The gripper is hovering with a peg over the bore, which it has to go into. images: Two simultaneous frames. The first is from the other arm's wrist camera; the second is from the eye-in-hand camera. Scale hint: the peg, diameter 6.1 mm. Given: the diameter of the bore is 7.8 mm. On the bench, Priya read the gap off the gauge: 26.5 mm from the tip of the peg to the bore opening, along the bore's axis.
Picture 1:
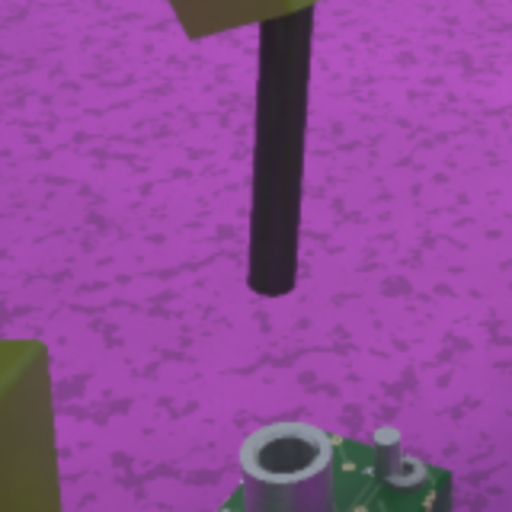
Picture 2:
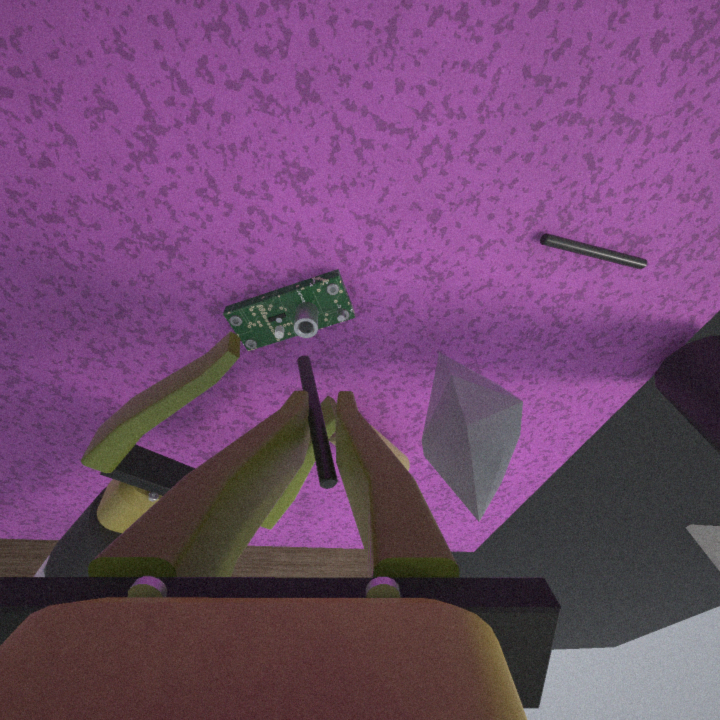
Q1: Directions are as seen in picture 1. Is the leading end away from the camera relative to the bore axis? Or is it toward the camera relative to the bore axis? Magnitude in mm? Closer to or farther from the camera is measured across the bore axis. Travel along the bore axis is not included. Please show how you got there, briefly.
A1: Picture 1: leading end at [271, 288], bore at [285, 451]
Picture 2: leading end at [303, 359], bore at [305, 328]
Let g be the gap along the axis, d the offset away from picture 1's camera, and s the offset to the right in picture 1
s ≈ -0.1 mm
In picture 1 it looks 20.3 mm out along the axis: 0.76 g + 0.65 d = 20.3
In picture 2 it looks 14.8 mm out along the axis: 0.56 g - 0.72 d + 0.4 s = 14.8
Solving: g = 26.6 mm, d = 0.1 mm
So: Away, 0.1 mm

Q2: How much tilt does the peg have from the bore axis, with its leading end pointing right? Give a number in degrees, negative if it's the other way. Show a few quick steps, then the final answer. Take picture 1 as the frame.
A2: Leading end at [271, 288]
30 mm back along its center line: [284, 54]
If it were straight, that would be at [252, 64]
The difference has a component of 33.9 px right
At about 8.86 px/mm, that's 33.9 / 8.86 = 3.8 mm
Its back end leans asin(3.8 / 30) = 7° that way, so its leading end points left
So: -7

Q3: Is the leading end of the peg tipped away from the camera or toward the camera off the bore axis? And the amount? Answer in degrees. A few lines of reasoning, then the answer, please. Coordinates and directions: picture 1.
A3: If it were straight, the peg would be seen about 57° from end-on
It's seen about 64° from end-on
Its back end leans 64 - 57 = 7° away from the camera, so its leading end points toward the camera
So: Toward, 7°
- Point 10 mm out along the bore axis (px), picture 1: [280, 393]
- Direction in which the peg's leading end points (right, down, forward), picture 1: [-0.11, 0.91, 0.40]
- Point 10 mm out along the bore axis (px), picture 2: [305, 339]
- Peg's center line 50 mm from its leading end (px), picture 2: [320, 443]
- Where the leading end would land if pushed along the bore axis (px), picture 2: [305, 328]
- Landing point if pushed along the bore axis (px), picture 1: [285, 450]

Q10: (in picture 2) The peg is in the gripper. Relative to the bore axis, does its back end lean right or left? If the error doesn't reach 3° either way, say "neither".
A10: Right

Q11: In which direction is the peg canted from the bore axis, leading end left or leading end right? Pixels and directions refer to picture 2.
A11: Left
